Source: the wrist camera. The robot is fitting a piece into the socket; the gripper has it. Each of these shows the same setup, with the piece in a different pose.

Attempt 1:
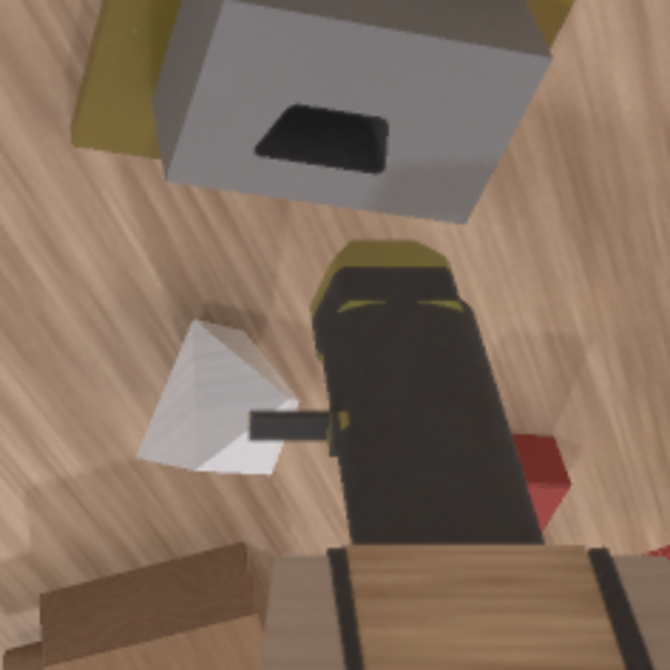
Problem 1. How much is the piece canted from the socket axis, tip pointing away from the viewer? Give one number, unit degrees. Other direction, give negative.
+11
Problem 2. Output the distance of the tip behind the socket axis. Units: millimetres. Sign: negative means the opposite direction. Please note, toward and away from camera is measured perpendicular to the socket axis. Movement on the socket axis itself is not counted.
+4

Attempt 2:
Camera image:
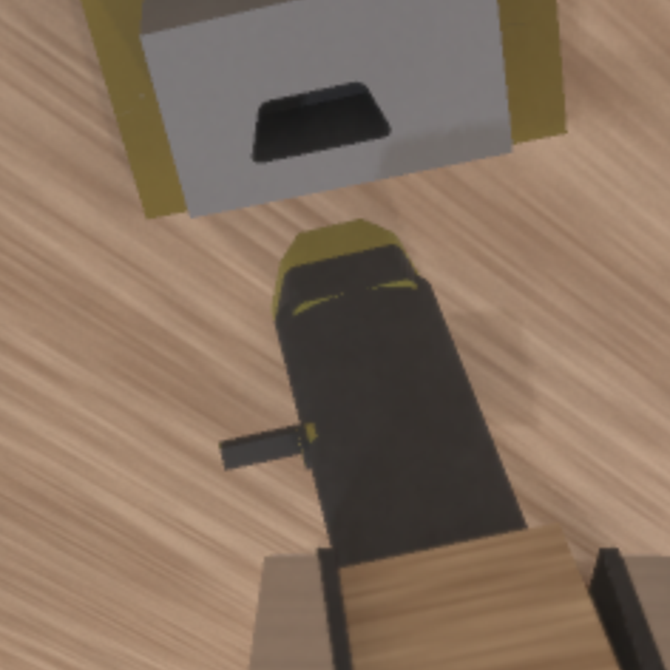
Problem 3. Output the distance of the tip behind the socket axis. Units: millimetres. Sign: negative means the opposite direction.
+5

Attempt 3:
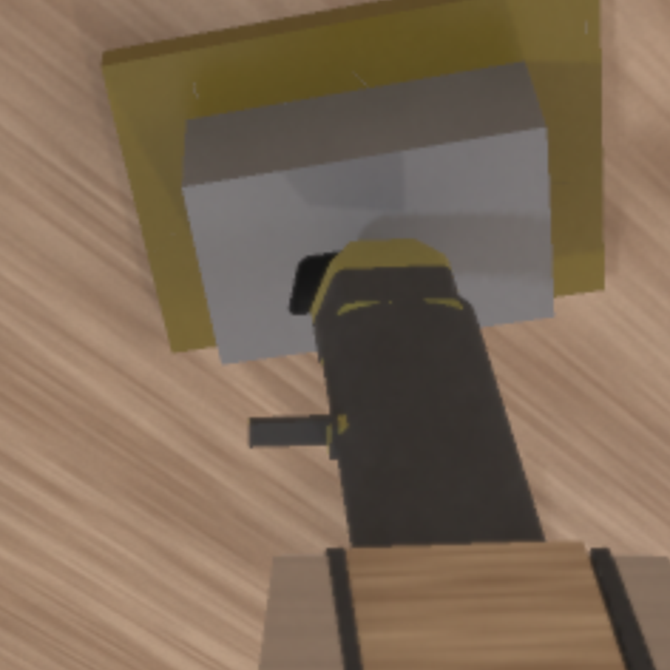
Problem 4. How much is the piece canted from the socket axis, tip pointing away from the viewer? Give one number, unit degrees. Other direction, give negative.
0
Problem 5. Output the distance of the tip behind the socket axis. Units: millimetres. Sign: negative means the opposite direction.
-5
